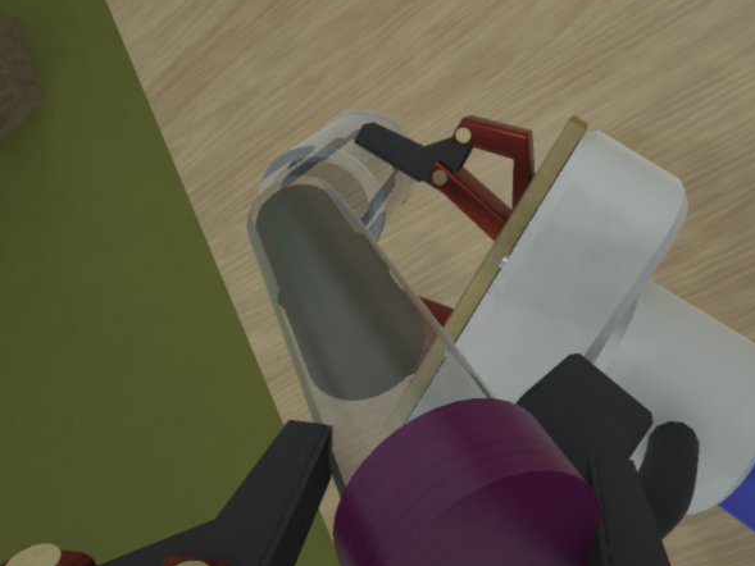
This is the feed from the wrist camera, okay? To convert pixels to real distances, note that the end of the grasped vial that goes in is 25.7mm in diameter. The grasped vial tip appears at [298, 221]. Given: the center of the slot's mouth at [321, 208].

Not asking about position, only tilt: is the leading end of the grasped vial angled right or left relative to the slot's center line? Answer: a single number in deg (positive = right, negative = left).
-30

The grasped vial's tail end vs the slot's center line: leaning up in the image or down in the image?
Down

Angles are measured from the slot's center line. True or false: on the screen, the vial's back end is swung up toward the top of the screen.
False

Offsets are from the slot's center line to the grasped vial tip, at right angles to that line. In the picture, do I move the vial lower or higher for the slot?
Move it lower in the picture.

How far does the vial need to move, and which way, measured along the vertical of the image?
5.1 mm toward the bottom

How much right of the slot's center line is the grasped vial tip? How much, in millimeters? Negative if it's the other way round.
+2.8

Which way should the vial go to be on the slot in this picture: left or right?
left

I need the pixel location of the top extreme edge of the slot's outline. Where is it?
[316, 163]

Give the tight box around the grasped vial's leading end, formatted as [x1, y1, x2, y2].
[252, 179, 342, 261]

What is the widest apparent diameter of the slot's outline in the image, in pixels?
95 px

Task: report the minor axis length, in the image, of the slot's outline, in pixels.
85 px

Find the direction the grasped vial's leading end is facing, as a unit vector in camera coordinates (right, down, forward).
[-0.47, -0.35, 0.81]

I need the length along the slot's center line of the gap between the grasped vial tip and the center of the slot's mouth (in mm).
26.2 mm

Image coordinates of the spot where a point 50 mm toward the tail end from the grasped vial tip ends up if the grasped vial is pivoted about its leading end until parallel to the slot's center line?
[207, 310]

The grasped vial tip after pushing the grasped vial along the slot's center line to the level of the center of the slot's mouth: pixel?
[329, 192]

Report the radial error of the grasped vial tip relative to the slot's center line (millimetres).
5.9 mm
